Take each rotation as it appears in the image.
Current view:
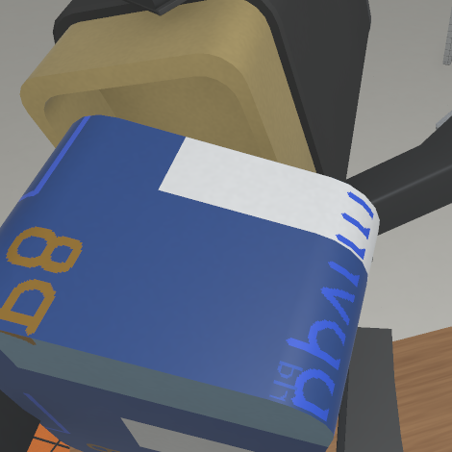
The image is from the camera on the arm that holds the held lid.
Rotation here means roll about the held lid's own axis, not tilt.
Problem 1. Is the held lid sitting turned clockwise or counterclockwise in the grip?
clockwise

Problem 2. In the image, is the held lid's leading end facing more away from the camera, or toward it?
away
